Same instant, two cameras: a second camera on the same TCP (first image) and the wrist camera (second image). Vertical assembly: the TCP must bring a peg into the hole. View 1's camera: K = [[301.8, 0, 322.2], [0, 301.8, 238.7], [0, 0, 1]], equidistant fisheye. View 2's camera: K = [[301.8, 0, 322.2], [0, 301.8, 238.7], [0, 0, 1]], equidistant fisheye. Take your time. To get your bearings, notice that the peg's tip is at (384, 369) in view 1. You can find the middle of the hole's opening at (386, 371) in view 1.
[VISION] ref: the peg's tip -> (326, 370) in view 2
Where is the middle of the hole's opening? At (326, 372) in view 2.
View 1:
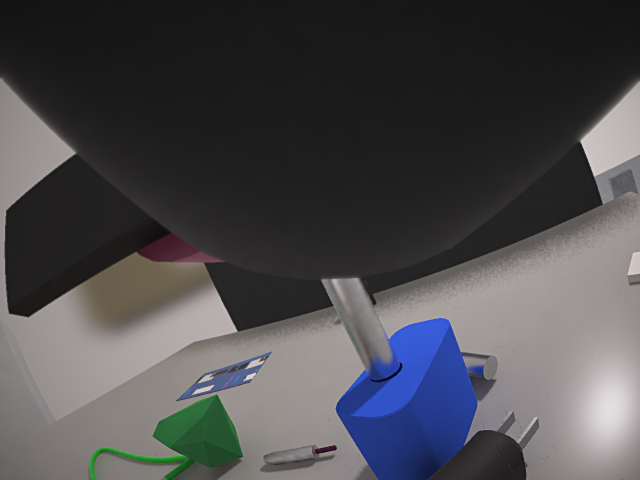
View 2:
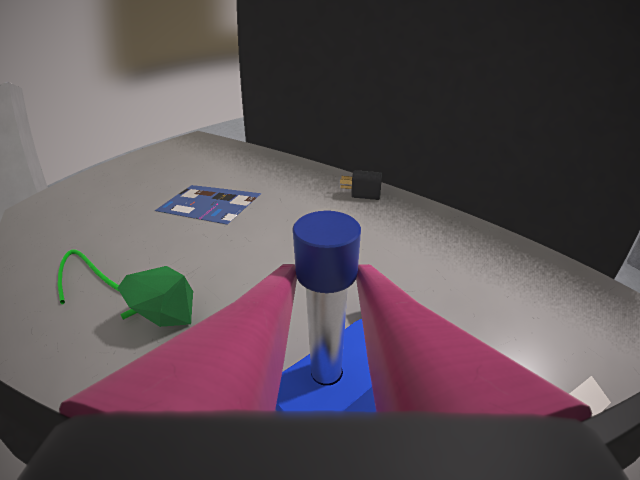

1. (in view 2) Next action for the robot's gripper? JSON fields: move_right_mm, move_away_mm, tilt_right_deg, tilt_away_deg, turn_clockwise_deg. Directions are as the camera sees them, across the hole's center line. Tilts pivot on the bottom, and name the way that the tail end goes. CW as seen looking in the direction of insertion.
{"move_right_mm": 0.3, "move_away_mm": -0.2, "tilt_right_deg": 0, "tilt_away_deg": 0, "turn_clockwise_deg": 0}
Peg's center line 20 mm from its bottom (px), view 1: (366, 332)
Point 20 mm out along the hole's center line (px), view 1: (368, 334)
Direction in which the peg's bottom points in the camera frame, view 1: [0.43, 0.90, 0.01]
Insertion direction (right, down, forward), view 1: [0.43, 0.90, 0.01]
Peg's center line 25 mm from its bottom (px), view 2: (326, 341)
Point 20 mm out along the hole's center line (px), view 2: (327, 349)
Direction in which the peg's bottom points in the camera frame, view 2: [0.01, 0.83, 0.56]
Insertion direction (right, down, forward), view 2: [0.01, 0.83, 0.56]
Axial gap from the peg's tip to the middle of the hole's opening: 1.1 mm
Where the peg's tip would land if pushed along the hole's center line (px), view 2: (326, 371)
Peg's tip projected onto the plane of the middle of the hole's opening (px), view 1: (385, 371)
